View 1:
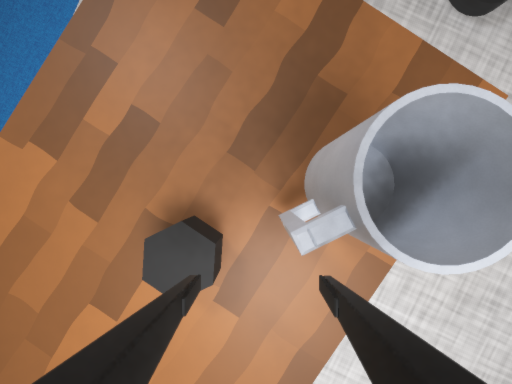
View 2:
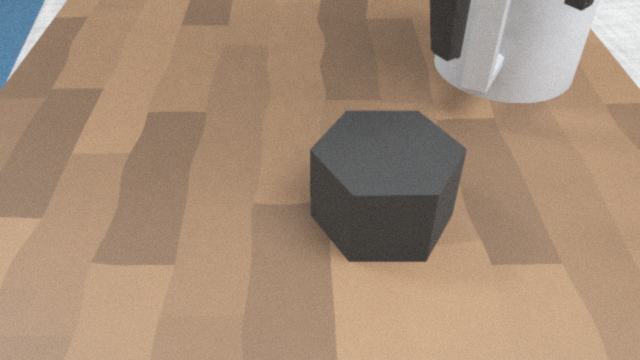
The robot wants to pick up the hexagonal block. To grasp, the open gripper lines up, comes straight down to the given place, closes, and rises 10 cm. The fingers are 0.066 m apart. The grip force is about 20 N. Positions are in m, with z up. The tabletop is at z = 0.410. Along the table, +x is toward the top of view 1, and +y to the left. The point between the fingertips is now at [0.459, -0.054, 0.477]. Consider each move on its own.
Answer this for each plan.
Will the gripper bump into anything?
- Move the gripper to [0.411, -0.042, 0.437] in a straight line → No
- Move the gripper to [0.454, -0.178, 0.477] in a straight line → No
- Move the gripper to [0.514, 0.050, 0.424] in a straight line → No
